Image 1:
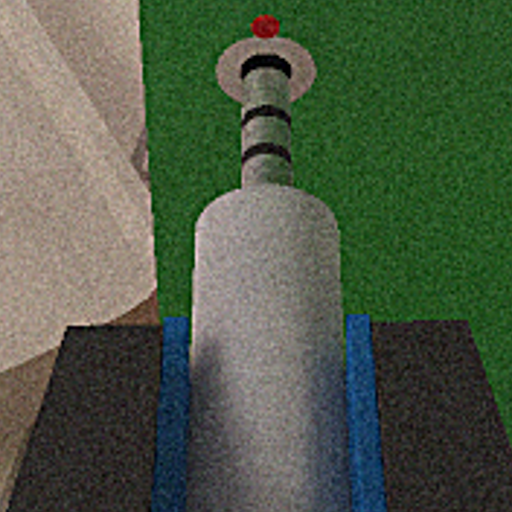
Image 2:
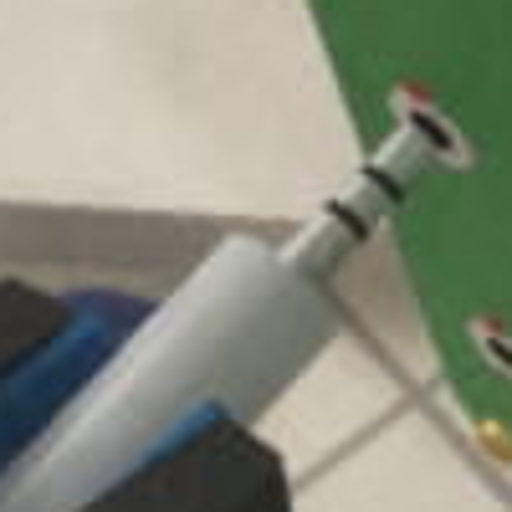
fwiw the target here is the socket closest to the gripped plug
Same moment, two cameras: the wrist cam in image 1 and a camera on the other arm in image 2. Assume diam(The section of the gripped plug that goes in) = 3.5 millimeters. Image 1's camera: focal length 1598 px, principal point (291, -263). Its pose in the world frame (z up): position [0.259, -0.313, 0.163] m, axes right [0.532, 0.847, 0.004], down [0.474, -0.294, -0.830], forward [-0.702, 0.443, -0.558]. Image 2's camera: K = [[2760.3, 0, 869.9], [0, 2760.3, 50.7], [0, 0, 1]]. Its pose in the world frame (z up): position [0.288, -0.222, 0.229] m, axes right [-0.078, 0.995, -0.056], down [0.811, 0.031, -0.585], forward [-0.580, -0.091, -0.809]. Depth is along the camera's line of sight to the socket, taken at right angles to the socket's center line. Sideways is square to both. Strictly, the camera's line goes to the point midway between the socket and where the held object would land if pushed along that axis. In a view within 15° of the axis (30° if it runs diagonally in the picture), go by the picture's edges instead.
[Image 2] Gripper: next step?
It's lined up and straight, so slide it straight in.
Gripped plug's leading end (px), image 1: (265, 79)
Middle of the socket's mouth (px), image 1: (265, 71)
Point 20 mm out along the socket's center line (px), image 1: (267, 298)
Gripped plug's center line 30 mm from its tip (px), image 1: (268, 454)
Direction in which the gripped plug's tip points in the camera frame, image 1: [-0.02, -0.56, 0.83]
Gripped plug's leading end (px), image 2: (424, 138)
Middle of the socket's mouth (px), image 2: (431, 130)
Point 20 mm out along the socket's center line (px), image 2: (230, 343)
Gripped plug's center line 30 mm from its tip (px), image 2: (113, 468)
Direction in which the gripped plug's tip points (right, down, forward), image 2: [0.58, -0.68, 0.45]
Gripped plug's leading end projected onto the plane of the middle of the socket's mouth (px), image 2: (431, 130)
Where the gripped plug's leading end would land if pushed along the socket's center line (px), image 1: (265, 71)
